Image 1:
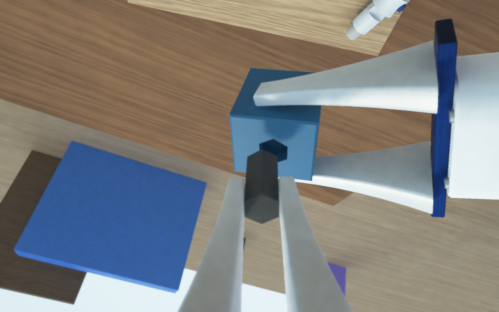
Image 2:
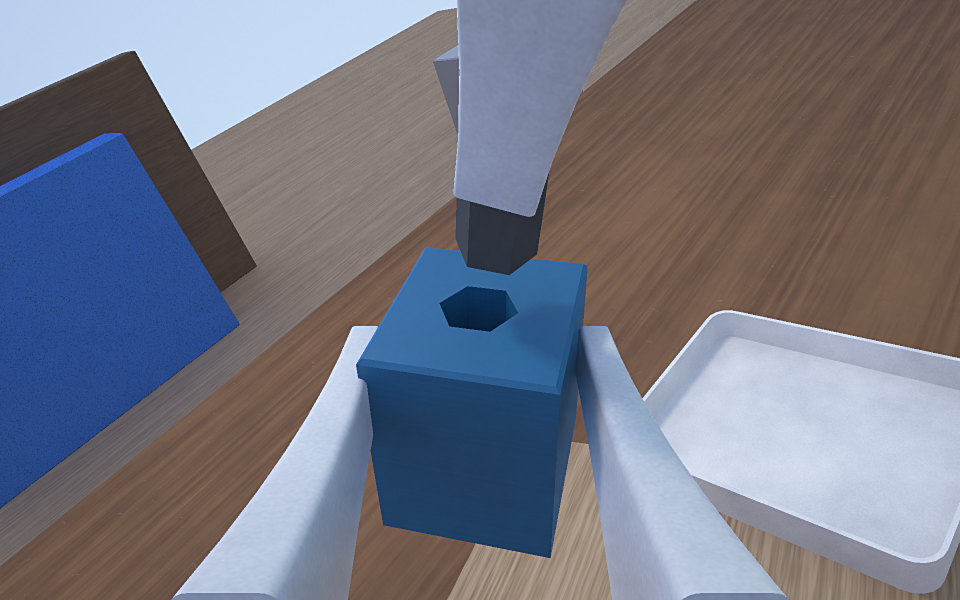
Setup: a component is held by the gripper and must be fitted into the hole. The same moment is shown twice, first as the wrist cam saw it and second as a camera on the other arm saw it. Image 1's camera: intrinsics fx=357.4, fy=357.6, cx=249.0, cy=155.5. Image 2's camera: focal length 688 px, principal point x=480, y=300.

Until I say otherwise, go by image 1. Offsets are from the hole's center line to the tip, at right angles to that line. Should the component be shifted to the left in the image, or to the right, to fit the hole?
It should be shifted to the right.
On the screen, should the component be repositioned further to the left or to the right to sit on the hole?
It should be repositioned further to the right.
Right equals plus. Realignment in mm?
3.5 mm
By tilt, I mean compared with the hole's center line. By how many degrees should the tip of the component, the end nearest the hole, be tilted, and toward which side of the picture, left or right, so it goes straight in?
9° to the right
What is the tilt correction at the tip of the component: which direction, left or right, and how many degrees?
Right, 9°
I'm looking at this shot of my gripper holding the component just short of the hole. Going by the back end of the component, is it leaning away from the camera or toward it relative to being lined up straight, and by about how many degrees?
Toward the camera, 9°
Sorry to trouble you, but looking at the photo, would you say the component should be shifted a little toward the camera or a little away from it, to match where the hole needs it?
away
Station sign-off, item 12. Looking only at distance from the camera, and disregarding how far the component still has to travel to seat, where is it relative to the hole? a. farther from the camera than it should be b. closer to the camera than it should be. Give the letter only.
b
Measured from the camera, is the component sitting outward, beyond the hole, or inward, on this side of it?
Inward
